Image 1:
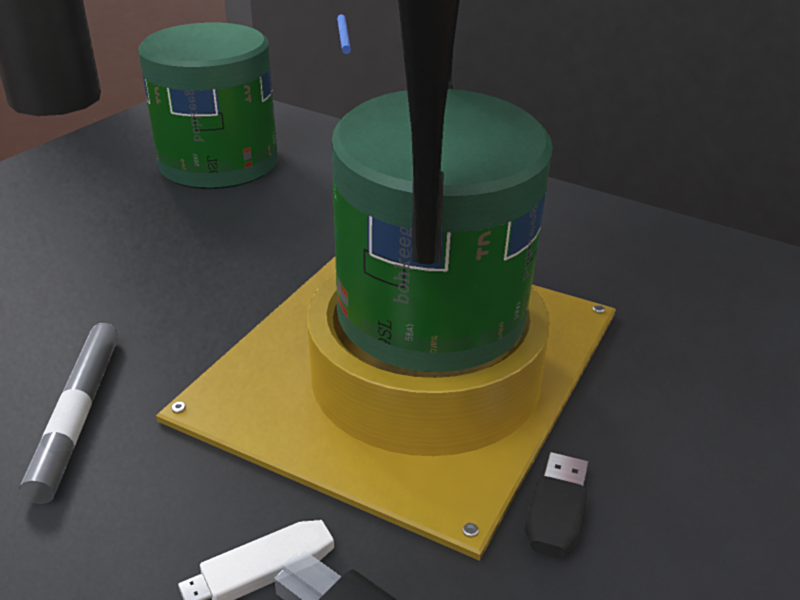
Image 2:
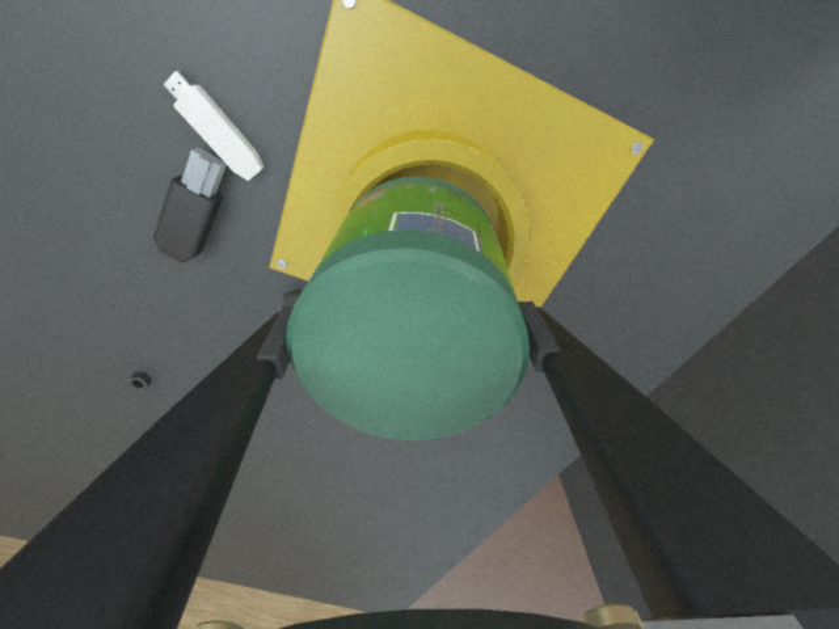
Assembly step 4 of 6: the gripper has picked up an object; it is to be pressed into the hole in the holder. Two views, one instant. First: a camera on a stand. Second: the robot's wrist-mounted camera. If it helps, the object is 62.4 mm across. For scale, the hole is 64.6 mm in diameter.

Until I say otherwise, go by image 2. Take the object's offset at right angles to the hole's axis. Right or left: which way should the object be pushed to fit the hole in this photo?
It should be pushed to the right.

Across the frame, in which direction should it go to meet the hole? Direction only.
right

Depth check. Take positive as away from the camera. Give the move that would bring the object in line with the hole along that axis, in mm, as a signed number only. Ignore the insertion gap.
-1

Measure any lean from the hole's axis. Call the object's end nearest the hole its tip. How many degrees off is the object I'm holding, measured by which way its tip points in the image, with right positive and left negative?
3°

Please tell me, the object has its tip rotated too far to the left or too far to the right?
Too far to the right.
